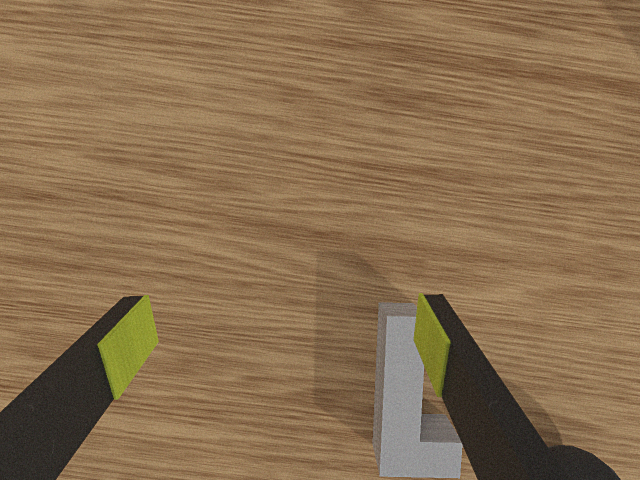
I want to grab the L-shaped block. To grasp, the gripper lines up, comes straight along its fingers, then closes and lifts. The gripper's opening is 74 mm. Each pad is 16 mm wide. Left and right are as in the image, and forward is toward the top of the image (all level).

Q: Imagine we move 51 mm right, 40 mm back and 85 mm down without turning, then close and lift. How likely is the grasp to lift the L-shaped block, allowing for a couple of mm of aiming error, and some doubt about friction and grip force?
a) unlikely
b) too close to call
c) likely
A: c

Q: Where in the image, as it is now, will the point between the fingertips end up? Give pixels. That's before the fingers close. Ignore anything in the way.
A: (394, 335)

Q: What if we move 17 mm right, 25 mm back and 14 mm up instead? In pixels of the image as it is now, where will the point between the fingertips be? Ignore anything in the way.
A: (350, 435)

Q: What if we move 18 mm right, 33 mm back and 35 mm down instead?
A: (340, 368)
